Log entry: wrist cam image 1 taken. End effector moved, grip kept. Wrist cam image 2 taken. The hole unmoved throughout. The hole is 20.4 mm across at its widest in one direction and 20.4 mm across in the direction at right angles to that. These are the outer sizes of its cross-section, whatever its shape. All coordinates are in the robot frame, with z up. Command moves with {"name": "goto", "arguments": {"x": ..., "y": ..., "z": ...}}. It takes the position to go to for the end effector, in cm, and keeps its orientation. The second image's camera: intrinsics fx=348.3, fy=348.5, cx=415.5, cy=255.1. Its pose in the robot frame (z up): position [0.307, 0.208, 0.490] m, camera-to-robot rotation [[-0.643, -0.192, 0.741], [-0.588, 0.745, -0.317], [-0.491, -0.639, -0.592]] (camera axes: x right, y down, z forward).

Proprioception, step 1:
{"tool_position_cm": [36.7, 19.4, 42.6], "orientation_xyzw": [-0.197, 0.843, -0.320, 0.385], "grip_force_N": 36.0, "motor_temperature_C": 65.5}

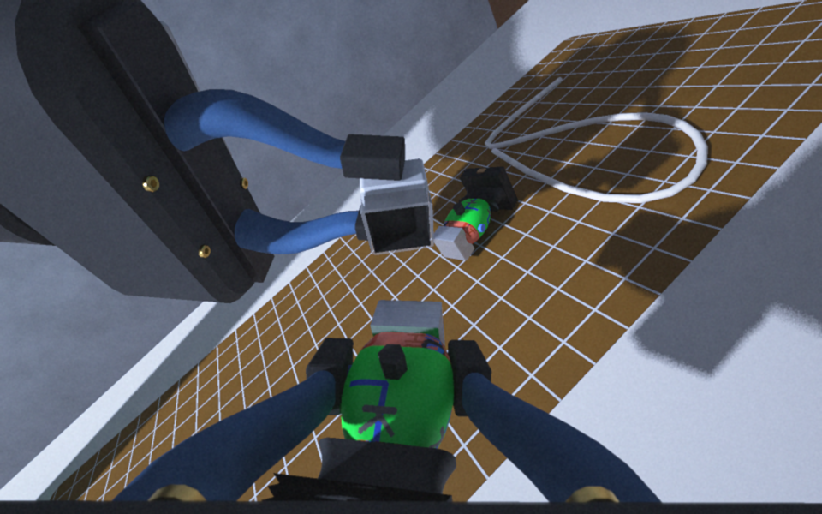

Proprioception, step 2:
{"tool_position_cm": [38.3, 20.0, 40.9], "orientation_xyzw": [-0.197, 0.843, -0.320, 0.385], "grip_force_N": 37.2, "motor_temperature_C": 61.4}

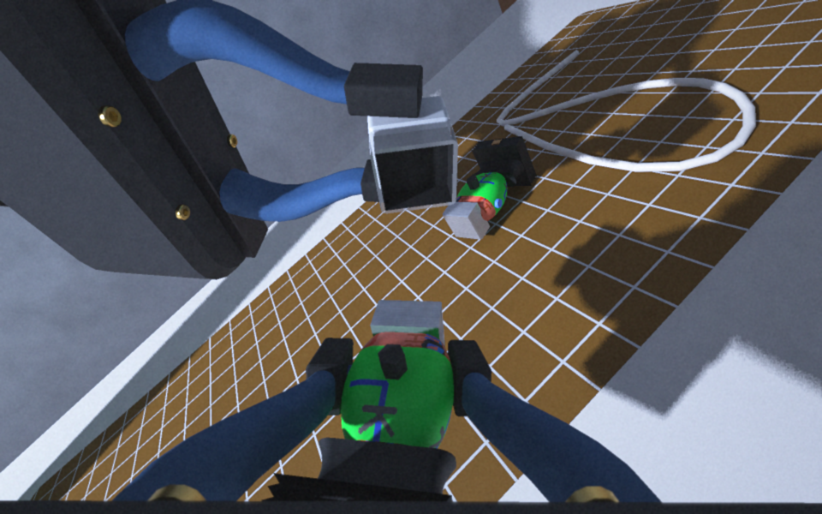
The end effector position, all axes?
[38.3, 20.0, 40.9]
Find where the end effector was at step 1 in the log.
[36.7, 19.4, 42.6]
